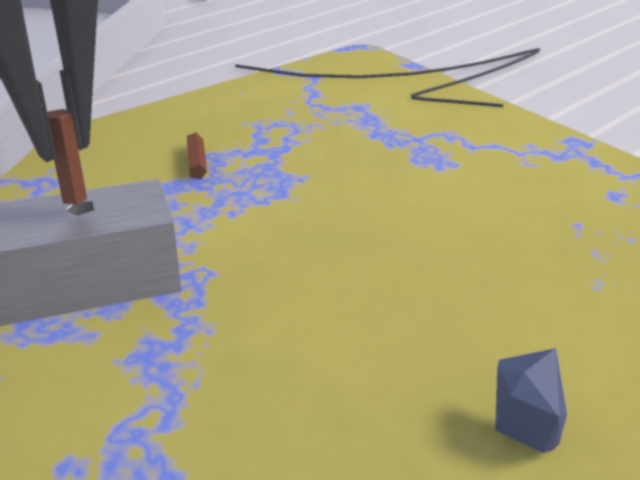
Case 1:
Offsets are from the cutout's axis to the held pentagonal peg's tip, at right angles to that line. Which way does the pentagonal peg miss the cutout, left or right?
left

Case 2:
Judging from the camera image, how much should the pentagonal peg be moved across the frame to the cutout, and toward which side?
1.6 mm toward the right

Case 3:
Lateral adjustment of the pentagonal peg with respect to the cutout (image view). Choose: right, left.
Right

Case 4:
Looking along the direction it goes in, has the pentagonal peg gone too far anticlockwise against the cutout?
Yes

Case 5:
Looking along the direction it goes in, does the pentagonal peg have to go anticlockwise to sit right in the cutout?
No

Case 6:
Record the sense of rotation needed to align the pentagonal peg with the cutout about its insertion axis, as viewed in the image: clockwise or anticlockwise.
clockwise

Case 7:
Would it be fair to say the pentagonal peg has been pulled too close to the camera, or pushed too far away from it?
pulled

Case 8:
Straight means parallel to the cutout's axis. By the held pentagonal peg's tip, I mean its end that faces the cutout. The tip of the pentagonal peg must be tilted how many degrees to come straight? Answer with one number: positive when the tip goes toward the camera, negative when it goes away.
-3°

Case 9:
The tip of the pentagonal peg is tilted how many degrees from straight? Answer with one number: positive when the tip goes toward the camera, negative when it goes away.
+3°
